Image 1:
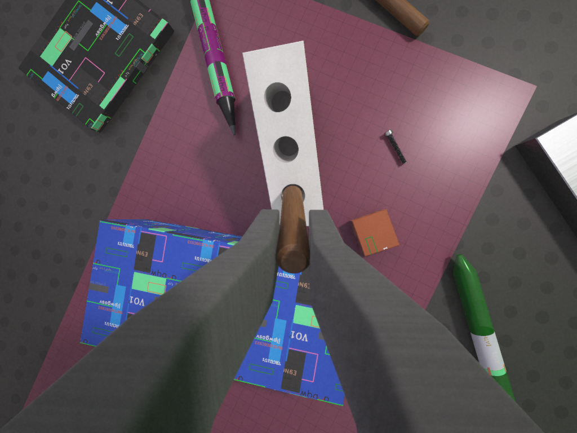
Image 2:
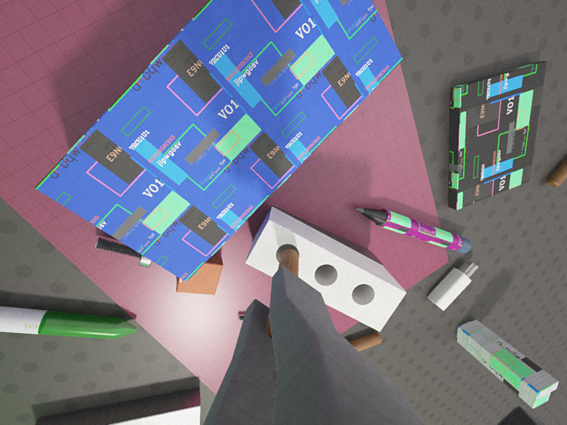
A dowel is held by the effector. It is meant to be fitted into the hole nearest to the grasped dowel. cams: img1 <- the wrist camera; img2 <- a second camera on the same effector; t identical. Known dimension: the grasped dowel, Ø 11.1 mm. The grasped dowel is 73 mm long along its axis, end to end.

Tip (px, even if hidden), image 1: (292, 194)
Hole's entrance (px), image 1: (292, 195)
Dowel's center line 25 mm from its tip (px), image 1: (292, 209)
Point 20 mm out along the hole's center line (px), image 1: (291, 205)
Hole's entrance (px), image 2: (287, 255)
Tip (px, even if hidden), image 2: (289, 257)
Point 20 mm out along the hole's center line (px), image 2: (288, 268)
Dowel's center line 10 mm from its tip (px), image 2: (289, 263)
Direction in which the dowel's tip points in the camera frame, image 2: [0.06, -0.20, 0.98]
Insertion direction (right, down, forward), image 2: [0.00, -0.19, 0.98]
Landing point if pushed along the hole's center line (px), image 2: (289, 256)
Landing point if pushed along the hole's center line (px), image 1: (292, 193)
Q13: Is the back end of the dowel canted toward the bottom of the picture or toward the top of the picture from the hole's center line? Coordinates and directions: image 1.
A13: Down
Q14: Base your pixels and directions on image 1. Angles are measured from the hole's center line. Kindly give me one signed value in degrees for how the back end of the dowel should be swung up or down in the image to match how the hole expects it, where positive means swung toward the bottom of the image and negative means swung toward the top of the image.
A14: -3°
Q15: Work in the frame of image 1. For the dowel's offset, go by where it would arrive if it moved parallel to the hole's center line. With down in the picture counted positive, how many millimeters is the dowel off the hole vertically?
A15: -1.3 mm
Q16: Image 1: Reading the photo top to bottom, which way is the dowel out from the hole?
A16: Toward the top
